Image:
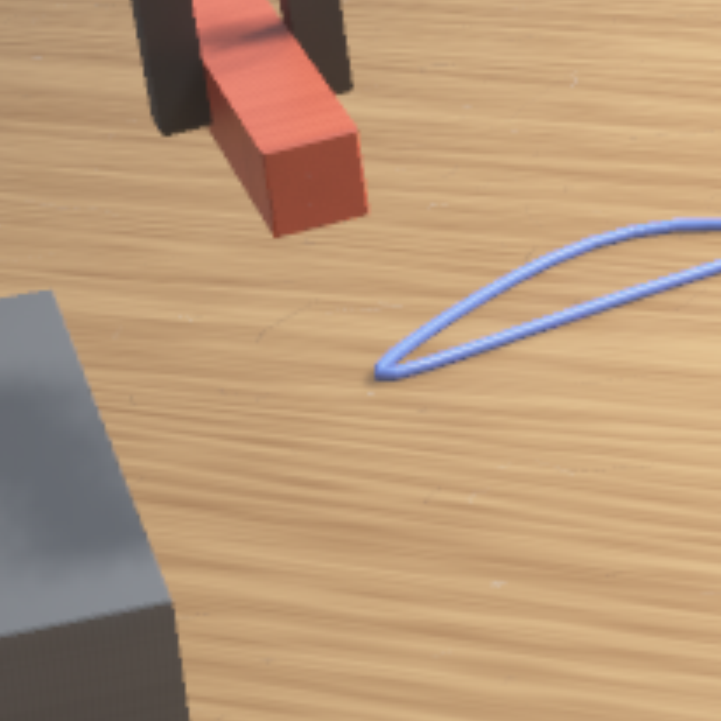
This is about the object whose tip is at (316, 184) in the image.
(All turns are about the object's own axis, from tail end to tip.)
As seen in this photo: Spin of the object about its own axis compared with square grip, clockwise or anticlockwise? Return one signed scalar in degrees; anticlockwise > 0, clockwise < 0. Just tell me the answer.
0.0
